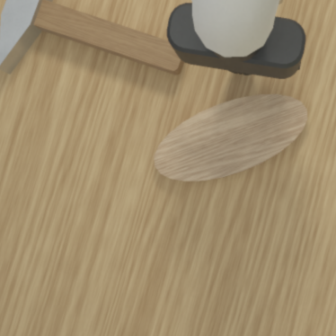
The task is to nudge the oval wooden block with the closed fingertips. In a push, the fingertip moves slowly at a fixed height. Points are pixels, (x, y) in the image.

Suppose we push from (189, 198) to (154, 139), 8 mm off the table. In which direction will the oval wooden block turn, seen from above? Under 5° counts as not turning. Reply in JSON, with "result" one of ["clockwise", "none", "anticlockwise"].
{"result": "clockwise"}
